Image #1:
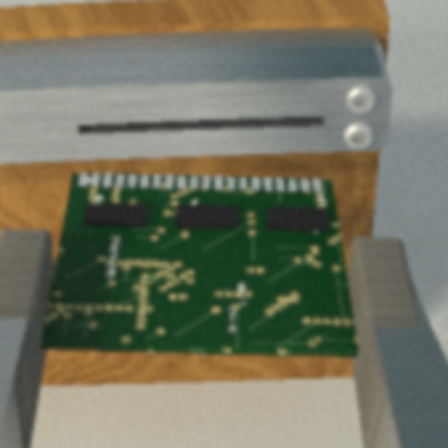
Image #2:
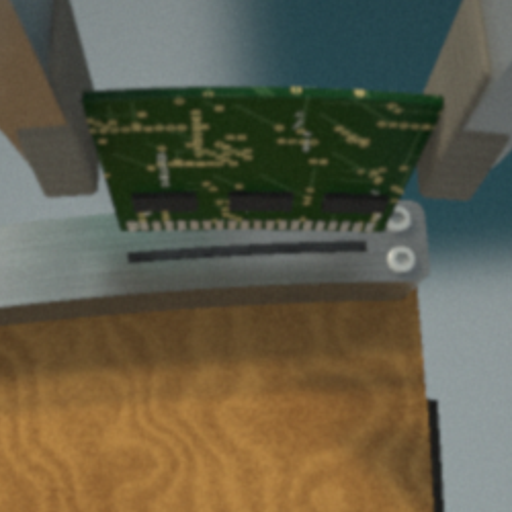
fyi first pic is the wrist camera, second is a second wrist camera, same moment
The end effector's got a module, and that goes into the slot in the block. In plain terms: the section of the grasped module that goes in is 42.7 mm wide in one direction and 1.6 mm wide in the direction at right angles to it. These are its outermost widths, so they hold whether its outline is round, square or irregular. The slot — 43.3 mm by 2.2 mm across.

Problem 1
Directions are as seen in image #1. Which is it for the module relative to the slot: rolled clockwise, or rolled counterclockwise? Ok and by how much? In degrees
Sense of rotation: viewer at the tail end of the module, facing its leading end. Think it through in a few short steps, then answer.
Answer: Across its leading end, its midline runs from (74, 176) to (330, 182)
Matched to the slot, that would run from (74, 182) to (330, 176)
So it's rolled about 3° clockwise
Answer: 3° clockwise
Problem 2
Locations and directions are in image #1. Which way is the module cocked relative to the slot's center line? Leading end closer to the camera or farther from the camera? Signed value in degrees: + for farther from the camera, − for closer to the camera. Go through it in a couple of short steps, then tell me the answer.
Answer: Leading end at (202, 179)
30 mm back along its center line: (200, 294)
If it were straight, that would be at (204, 309)
The difference has a component of 14.3 px closer to the camera
At about 4.93 px/mm, that's 14.3 / 4.93 = 2.9 mm
Its tail end leans asin(2.9 / 30) = 6° that way, so its leading end points farther from the camera
Answer: 6
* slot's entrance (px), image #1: (201, 124)
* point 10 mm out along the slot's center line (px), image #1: (202, 159)
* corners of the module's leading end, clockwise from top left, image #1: (73, 172), (330, 178), (329, 186), (74, 180)
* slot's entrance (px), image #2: (248, 249)
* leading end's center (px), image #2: (252, 225)
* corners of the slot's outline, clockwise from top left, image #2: (127, 252), (366, 240), (367, 251), (127, 263)
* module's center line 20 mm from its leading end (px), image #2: (257, 171)
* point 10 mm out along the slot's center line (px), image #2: (251, 234)
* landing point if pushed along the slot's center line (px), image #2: (248, 250)
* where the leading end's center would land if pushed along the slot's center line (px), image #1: (201, 125)
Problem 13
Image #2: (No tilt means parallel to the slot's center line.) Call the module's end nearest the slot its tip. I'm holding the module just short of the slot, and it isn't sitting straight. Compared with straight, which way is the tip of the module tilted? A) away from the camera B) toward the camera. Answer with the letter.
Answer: B
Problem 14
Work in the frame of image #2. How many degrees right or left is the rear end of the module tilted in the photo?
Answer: 2° left.
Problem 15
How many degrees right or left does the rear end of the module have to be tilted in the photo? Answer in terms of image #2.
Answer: 2° right.
